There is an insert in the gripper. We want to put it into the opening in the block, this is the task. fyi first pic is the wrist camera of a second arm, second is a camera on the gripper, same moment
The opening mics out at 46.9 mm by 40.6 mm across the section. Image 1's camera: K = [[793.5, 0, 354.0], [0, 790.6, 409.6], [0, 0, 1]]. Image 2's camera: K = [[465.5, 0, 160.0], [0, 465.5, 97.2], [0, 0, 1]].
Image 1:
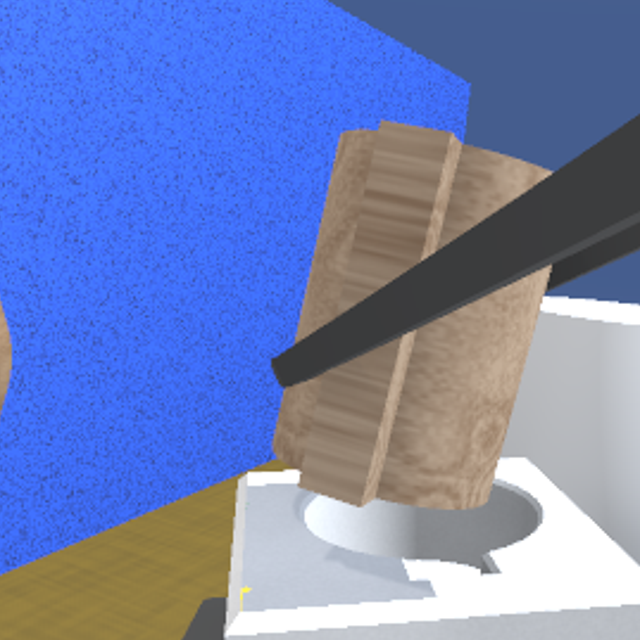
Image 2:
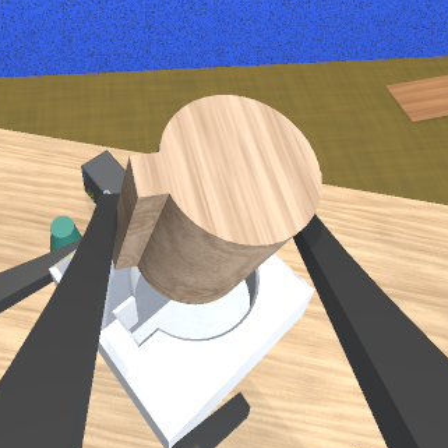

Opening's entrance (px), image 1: (419, 506)
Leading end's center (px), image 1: (380, 468)
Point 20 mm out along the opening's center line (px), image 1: (419, 396)
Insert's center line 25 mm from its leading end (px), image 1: (413, 331)
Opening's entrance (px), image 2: (193, 271)
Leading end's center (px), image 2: (190, 240)
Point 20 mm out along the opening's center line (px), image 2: (194, 239)
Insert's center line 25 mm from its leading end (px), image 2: (210, 210)
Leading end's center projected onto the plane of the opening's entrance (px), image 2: (190, 249)
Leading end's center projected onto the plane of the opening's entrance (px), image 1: (380, 500)
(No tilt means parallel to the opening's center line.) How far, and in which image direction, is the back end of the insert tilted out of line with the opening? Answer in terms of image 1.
14° to the right
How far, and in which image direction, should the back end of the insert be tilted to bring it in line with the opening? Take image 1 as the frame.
14° to the left
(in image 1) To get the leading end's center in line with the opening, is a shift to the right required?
Yes
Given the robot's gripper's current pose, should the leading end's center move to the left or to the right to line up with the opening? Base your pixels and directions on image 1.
Right
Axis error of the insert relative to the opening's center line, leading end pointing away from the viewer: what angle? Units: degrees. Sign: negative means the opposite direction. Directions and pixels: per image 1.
-5
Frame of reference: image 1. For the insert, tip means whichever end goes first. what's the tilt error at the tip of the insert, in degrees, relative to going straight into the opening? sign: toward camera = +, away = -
+5°
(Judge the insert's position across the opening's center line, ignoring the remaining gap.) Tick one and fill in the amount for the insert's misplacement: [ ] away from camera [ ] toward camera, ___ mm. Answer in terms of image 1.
Away from camera, 3.3 mm
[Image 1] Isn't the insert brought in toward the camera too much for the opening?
No
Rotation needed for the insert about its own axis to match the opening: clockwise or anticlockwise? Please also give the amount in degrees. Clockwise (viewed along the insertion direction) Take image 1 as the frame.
26 degrees anticlockwise
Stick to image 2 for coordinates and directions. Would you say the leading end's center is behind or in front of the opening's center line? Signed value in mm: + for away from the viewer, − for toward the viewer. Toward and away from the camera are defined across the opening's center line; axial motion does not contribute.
+7.6
